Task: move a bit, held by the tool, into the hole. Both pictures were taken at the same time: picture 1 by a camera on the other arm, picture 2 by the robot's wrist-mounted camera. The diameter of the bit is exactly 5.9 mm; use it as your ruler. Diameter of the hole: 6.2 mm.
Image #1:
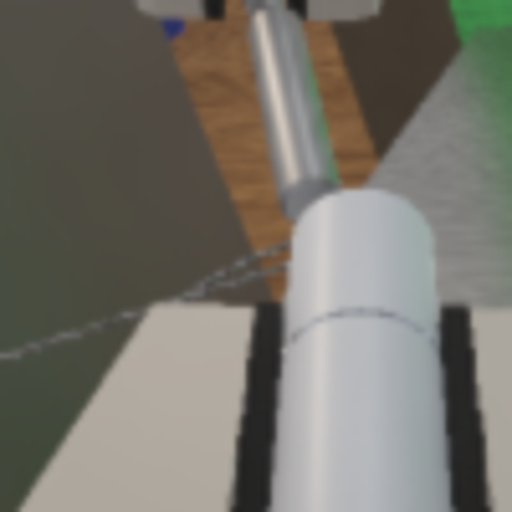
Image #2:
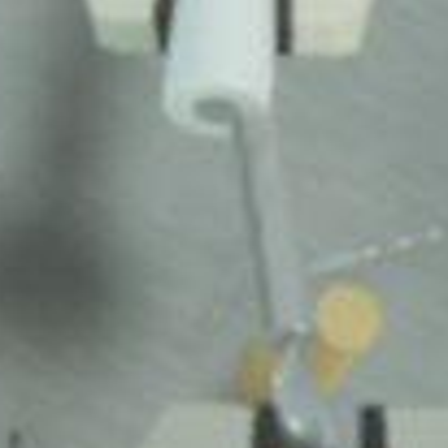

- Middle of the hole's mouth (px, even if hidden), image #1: (362, 244)
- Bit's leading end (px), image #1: (312, 205)
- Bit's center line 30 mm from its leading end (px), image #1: (272, 19)
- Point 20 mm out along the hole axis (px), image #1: (363, 129)
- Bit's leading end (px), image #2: (252, 126)
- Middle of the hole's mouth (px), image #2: (216, 110)
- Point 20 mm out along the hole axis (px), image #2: (203, 266)
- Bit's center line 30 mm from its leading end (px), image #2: (292, 356)
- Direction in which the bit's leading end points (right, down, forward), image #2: [-0.18, -0.74, 0.65]
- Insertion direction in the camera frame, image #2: [0.00, -0.84, 0.54]
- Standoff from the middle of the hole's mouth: 3 mm
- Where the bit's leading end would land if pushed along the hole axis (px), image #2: (254, 102)
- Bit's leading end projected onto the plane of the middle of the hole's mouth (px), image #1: (310, 225)

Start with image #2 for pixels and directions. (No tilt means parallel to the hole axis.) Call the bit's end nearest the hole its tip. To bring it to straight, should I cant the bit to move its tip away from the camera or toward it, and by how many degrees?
Tip toward the camera, 9.8°

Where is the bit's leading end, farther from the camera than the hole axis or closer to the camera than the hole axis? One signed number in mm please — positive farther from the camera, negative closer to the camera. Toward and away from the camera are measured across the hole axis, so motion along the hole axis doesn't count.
-2

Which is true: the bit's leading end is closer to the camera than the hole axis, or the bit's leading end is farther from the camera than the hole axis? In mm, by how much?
Closer, 2 mm

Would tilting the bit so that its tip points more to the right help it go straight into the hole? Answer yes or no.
yes

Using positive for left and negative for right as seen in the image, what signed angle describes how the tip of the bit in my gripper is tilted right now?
9.6°
